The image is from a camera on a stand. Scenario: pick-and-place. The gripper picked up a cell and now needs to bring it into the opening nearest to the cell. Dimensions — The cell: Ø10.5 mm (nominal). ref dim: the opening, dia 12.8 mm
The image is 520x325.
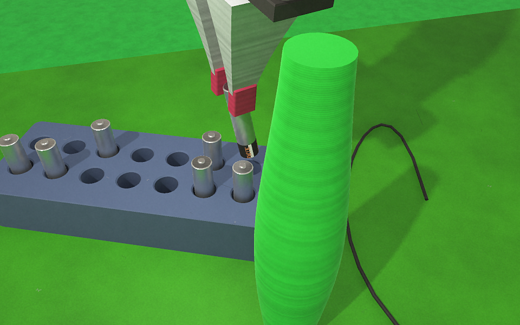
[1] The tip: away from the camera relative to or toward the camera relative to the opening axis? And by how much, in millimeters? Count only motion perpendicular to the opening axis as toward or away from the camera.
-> 0 mm
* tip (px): (249, 152)
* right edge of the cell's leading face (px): (258, 151)
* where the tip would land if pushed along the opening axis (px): (249, 166)
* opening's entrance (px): (250, 166)
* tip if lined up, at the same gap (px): (250, 152)
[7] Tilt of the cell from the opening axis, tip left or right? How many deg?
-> right, 10°
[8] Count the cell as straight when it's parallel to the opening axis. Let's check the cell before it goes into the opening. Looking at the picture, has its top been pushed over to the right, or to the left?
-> Left
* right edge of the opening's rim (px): (261, 166)
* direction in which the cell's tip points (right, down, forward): [0.16, 0.72, 0.67]
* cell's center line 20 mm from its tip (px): (242, 123)
